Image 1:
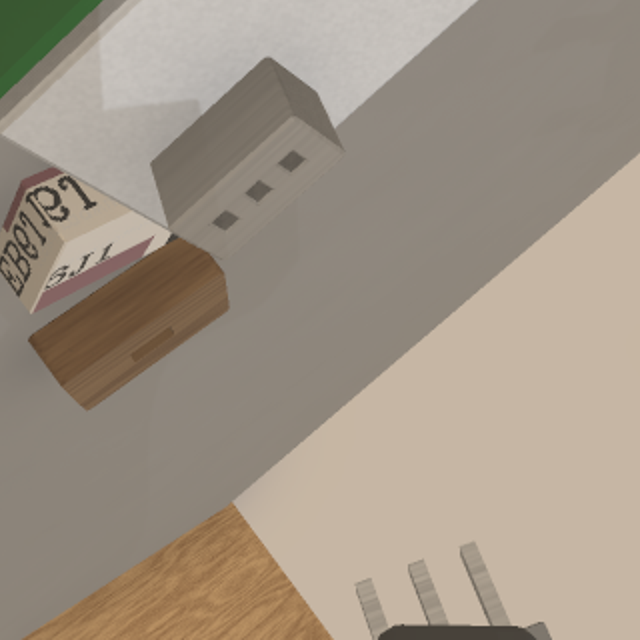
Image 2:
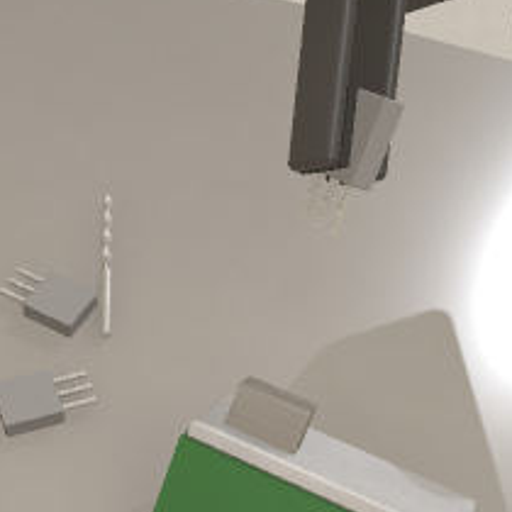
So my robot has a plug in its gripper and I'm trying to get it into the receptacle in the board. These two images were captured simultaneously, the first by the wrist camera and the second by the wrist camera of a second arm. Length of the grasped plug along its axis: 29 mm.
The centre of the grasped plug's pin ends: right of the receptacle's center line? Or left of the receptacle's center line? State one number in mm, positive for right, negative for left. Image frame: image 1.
1
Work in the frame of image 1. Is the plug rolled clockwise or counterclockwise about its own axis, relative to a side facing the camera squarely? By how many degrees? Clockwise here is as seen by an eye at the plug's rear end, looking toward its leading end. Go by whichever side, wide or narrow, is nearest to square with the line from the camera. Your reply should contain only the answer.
Clockwise, 9°
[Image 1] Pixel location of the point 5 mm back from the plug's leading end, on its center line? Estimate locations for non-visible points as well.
(434, 612)
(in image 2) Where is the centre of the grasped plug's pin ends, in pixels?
(317, 225)
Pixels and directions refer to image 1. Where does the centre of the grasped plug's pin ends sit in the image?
(416, 566)
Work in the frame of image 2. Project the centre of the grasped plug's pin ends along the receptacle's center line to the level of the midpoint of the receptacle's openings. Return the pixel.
(251, 397)
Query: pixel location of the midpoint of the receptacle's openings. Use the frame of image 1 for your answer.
(259, 193)
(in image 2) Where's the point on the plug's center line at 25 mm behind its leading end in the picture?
(361, 109)
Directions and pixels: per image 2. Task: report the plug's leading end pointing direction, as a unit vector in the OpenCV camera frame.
[-0.31, 0.86, 0.41]
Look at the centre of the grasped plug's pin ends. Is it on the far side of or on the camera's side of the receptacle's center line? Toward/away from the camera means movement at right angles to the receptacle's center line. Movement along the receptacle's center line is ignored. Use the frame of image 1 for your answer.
Far side
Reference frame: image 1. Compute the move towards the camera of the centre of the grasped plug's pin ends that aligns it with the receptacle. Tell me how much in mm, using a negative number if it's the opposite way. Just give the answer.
12
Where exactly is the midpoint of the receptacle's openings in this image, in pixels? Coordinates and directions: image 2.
(279, 393)
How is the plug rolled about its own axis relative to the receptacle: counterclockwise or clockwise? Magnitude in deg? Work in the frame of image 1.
Clockwise, 36°
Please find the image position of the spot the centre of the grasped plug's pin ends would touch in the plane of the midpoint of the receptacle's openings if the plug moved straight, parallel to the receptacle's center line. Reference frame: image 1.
(296, 258)
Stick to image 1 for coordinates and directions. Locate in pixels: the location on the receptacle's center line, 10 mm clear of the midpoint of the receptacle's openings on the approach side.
(282, 254)
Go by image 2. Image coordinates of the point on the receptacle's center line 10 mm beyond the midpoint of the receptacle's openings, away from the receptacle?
(293, 357)
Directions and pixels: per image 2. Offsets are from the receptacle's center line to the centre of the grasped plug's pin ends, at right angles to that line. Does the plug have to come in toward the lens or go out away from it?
out
